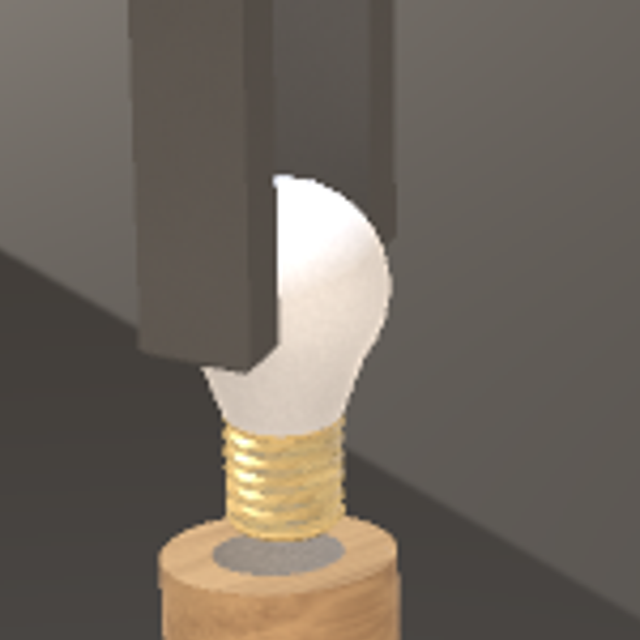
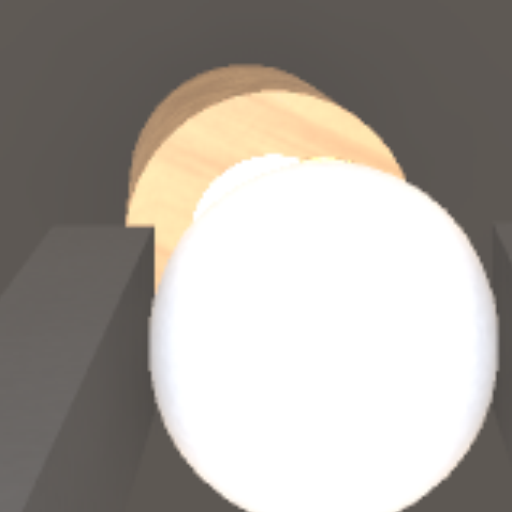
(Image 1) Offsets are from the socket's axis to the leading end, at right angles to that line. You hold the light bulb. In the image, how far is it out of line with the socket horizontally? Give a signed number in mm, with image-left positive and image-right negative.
-0.9 mm
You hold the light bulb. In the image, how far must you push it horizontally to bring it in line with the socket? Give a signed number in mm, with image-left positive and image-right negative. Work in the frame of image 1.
+0.9 mm
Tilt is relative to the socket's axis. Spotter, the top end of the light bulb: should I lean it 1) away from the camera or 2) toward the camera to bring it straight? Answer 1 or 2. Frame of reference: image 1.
1
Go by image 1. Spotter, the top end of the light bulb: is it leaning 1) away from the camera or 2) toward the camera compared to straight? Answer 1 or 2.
2
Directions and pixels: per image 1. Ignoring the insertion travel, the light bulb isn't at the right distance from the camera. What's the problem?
It's too far from the camera.
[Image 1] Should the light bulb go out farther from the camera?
No
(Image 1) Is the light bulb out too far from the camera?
Yes
